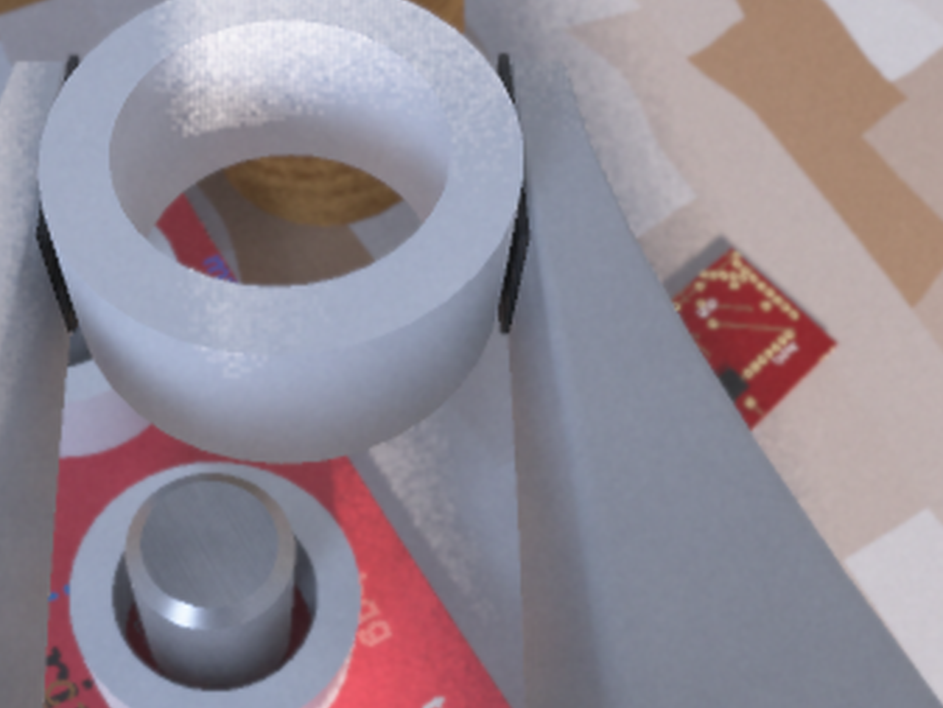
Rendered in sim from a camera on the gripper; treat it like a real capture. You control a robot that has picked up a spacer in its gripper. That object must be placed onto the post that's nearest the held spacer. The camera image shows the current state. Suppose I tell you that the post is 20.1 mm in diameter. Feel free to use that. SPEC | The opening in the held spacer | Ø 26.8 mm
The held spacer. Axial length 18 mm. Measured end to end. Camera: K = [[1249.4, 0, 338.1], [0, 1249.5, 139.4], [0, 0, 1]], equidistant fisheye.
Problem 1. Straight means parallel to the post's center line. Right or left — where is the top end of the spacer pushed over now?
It is pushed over to the left.

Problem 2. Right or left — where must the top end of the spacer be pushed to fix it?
It must be pushed to the right.

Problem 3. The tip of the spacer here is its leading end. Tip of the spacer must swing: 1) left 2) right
1

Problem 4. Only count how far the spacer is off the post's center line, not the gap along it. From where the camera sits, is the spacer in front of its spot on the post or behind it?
behind

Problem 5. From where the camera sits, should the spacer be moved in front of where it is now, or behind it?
in front

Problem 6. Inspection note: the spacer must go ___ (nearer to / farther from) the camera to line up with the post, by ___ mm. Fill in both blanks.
Nearer to, 8.3 mm

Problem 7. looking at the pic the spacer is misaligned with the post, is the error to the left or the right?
to the right
